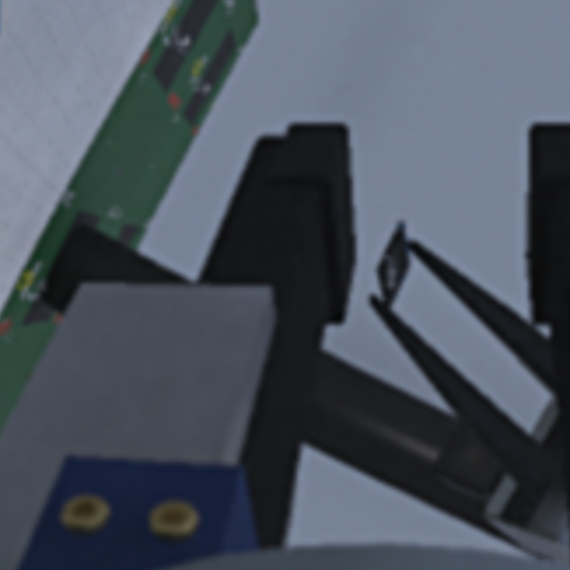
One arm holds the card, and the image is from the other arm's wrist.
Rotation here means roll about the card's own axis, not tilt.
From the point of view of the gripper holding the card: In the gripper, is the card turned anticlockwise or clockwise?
clockwise
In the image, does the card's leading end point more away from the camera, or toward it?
toward
